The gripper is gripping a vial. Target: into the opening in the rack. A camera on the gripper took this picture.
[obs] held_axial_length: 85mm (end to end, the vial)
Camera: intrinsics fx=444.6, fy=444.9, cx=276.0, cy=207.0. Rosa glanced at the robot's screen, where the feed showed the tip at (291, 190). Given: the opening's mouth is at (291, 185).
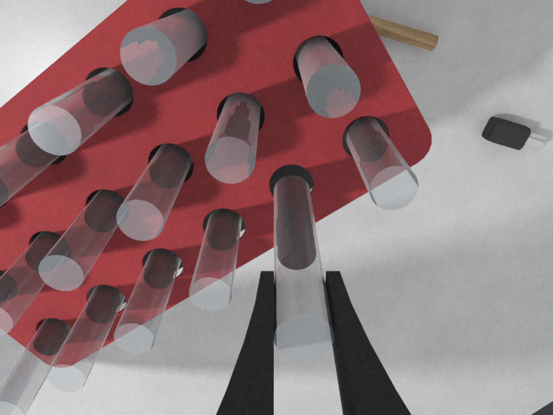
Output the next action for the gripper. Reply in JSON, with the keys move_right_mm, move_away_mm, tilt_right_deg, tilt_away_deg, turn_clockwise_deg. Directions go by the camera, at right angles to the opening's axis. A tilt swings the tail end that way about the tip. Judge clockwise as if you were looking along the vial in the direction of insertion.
{"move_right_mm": 0.1, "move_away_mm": -1.4, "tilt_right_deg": 0, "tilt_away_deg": 0, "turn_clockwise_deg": 0}
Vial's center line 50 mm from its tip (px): (297, 257)
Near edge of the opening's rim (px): (289, 164)
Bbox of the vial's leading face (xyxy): [275, 175, 307, 204]
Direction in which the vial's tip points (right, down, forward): [-0.01, -0.46, 0.89]
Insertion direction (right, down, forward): [-0.01, -0.46, 0.89]
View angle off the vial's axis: 25°
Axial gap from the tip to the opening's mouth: 2.3 mm
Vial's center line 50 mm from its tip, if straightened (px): (297, 257)
